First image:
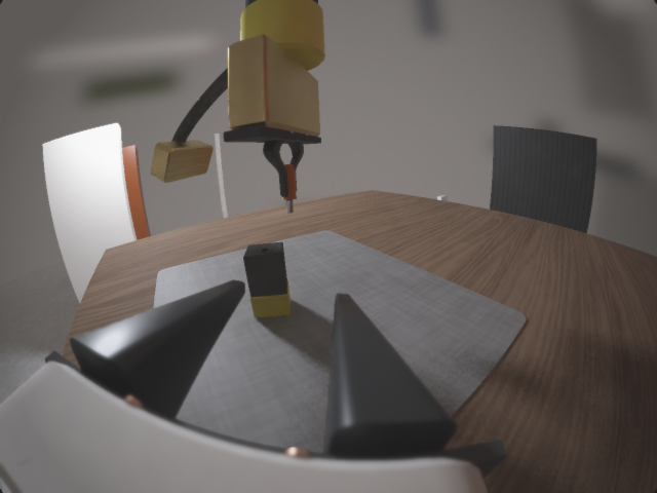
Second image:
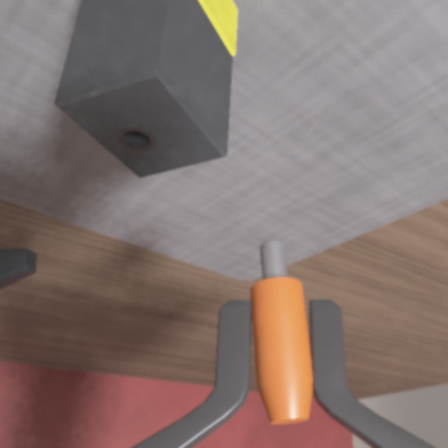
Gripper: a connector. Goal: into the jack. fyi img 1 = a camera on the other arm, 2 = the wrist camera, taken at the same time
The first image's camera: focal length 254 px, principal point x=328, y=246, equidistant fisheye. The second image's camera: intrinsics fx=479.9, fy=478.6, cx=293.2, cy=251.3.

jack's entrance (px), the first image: x=264, y=250
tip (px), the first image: x=290, y=212
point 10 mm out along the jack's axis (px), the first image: x=262, y=237
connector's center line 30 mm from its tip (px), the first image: x=288, y=175
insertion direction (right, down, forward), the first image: [0.04, 0.94, 0.35]
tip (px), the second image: x=271, y=243
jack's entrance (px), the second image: x=136, y=139
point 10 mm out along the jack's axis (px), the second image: x=130, y=176
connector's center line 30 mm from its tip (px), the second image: x=284, y=375
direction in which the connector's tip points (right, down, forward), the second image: [-0.11, -0.89, 0.43]
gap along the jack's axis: 21 mm
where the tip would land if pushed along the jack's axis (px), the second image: x=271, y=168
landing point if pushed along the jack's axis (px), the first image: x=292, y=237

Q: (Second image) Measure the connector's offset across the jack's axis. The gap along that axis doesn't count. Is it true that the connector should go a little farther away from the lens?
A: No

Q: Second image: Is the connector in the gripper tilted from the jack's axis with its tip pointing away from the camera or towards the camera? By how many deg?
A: away, 1°

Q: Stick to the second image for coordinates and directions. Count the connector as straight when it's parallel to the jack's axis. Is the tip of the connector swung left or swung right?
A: It's swung left.

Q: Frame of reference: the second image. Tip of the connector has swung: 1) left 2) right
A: 1
